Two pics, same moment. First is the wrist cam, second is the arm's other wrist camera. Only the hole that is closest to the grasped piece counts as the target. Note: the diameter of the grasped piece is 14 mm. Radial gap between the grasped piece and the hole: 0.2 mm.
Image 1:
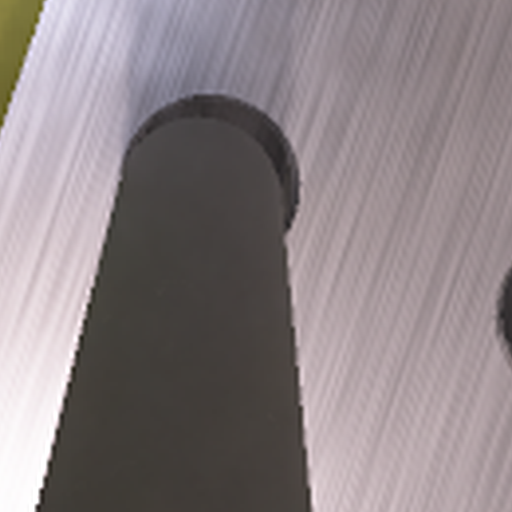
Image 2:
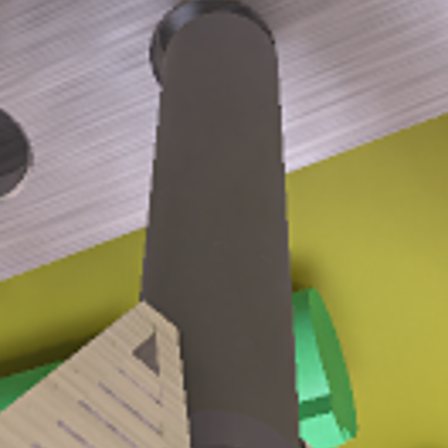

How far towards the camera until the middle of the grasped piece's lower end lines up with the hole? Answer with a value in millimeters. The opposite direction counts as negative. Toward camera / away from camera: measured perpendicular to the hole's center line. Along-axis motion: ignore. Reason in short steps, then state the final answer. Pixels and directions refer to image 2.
Image 2: leading end at (221, 59), hole at (212, 56)
Image 1: leading end at (199, 194), hole at (209, 185)
Let g be the gap along the axis, d the offset away from image 2's camera, and s the offset to the right in image 2
s ≈ 1.1 mm
In image 2 it looks 0.3 mm out along the axis: 0.39 g + 0.92 d - 0.01 s = 0.3
In image 1 it looks 0.6 mm out along the axis: 0.32 g - 0.77 d + 0.56 s = 0.6
Solving: g = 0.4 mm, d = 0.2 mm
Final answer: 0.2

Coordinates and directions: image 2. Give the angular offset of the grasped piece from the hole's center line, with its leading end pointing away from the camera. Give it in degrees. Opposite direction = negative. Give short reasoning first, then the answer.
Leading end at (221, 59)
50 mm back along its center line: (215, 304)
If it were straight, that would be at (204, 279)
The difference has a component of 23.9 px away from the camera
At about 9.16 px/mm, that's 23.9 / 9.16 = 2.6 mm
Its back end leans asin(2.6 / 50) = 3° that way, so its leading end points towards the camera
Final answer: -3

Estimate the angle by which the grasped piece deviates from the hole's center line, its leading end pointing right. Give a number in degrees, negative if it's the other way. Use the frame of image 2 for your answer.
-1
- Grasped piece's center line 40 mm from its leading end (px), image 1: (182, 417)
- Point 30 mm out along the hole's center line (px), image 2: (202, 170)
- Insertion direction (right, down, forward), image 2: [0.03, -0.58, 0.82]
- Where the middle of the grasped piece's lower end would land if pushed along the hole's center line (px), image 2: (221, 58)
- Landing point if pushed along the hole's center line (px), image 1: (199, 192)
